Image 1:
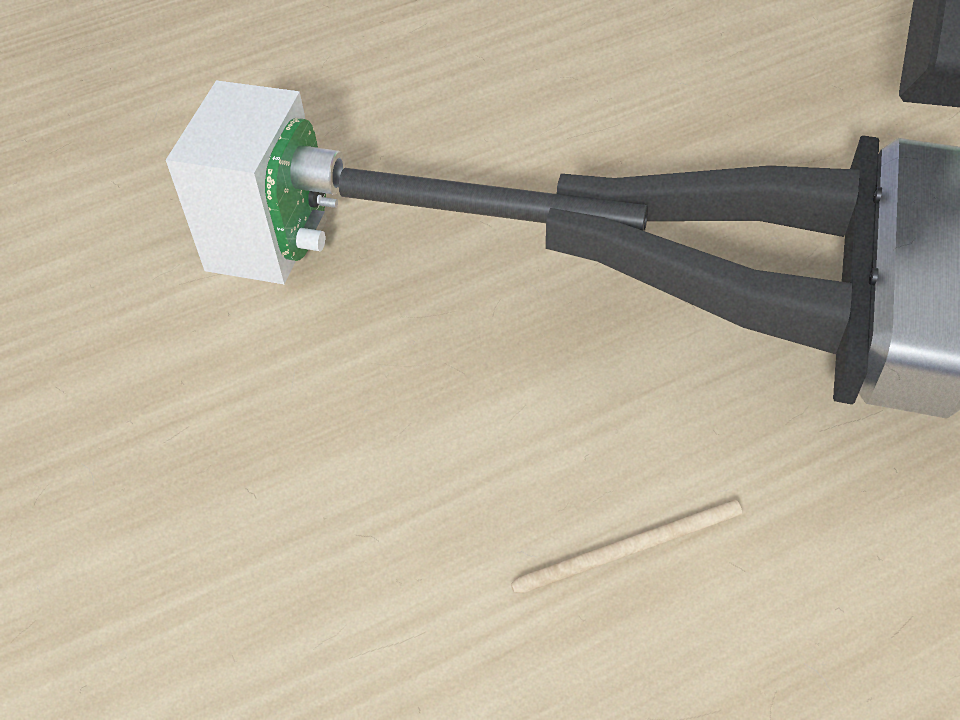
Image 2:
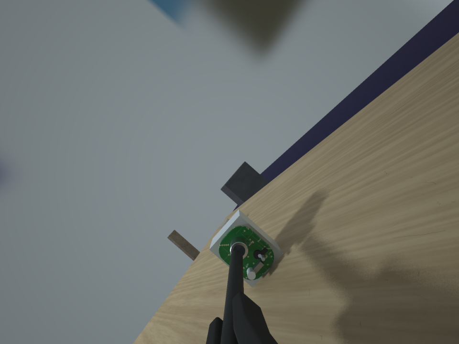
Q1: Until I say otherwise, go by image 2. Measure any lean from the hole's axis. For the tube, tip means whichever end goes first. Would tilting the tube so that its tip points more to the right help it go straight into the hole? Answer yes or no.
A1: no

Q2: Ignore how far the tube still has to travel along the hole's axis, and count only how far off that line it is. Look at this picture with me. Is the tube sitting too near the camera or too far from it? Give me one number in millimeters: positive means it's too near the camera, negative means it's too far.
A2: -2.8 mm

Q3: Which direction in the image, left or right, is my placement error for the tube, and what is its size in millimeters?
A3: Left, 2.2 mm

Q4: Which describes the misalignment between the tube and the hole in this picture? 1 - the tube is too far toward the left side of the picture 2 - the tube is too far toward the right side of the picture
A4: 1

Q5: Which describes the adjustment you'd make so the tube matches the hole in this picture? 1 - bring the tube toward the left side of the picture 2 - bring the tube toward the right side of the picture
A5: 2
